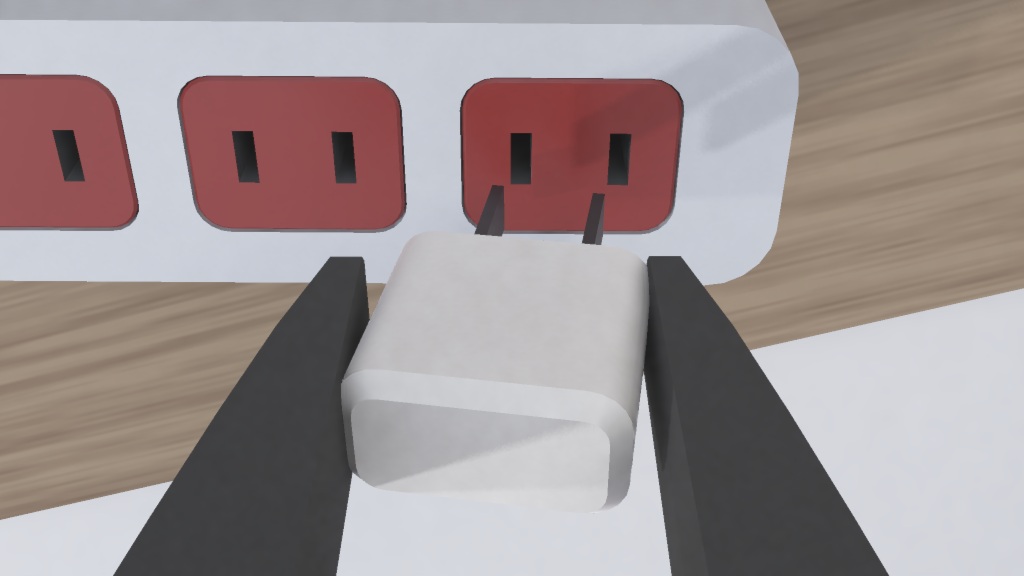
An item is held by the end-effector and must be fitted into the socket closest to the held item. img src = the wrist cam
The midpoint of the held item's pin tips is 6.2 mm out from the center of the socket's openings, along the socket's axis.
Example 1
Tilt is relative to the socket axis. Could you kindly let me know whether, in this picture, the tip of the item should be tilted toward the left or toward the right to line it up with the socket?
The tip should be tilted toward the left.
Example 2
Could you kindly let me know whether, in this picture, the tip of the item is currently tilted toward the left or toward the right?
The tip is tilted toward the right.
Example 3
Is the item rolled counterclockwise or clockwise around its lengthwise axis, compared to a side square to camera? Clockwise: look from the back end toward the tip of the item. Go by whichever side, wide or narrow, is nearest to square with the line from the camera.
Counterclockwise
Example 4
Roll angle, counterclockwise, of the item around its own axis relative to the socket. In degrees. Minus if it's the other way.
0.6
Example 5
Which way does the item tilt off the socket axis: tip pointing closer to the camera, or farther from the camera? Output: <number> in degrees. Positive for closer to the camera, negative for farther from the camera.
-0.9
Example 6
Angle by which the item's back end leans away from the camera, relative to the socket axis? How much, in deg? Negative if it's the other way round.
-0.9
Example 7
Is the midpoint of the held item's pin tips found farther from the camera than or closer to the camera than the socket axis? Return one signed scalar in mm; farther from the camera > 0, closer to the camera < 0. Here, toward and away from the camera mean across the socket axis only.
3.6
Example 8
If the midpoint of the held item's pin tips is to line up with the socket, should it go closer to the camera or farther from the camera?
Closer
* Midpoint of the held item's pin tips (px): (548, 209)
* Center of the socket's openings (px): (570, 159)
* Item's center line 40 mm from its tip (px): (491, 413)
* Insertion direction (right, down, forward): [0.00, -0.57, 0.82]
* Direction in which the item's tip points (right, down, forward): [0.17, -0.56, 0.81]
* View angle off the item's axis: 31.3°
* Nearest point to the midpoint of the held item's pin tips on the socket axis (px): (572, 183)
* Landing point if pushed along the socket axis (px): (547, 185)
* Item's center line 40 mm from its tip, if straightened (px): (557, 417)
